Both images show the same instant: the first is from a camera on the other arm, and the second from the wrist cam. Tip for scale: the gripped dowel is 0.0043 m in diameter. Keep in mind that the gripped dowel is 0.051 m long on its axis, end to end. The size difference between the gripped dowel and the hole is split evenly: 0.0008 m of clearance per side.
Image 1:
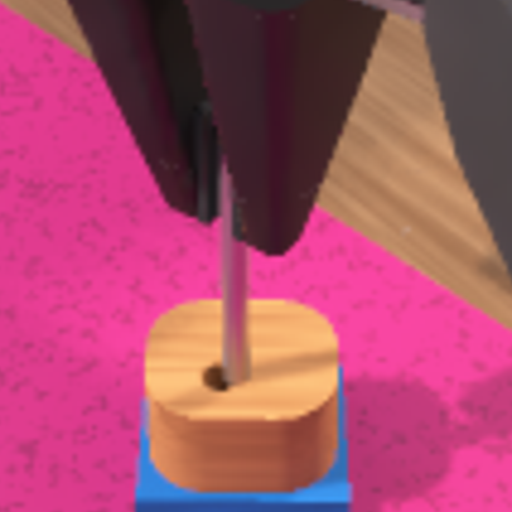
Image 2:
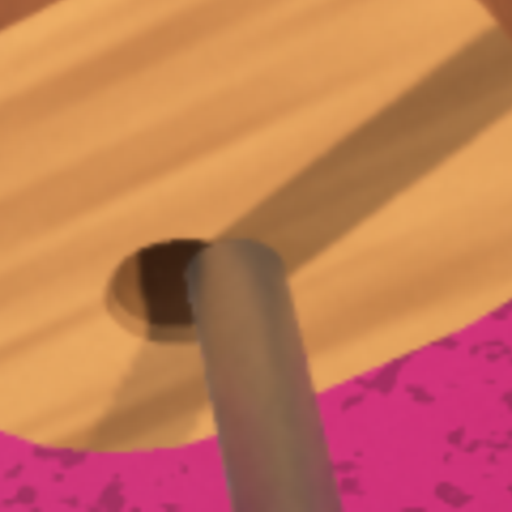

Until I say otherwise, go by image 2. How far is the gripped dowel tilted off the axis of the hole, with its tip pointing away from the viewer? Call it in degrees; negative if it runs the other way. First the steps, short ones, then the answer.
If it were straight, the gripped dowel would be seen about 54° from end-on
It's seen about 54° from end-on
Its tail end leans 54 - 54 = 0°
Answer: 0
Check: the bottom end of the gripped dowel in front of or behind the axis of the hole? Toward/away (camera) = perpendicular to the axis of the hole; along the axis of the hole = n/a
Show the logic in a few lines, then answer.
Image 2: tip at (235,273), hole at (181,292)
Image 1: tip at (237,375), hole at (220,375)
Let g be the gap along the axis, d the offset away from image 2's camera, and s the offset to the right in image 2
s ≈ 2.5 mm
In image 2 it looks -0.4 mm out along the axis: 0.81 g + 0.58 d - 0.01 s = -0.4
In image 1 it looks -0.1 mm out along the axis: 0.71 g - 0.64 d - 0.31 s = -0.1
Solving: g = 0.2 mm, d = -0.9 mm
Answer: In front
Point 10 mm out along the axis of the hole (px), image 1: (219,329)
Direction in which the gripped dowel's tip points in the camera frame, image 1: [0.04, 0.86, 0.52]
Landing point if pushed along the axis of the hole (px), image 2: (234,270)
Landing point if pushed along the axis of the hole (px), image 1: (237,376)
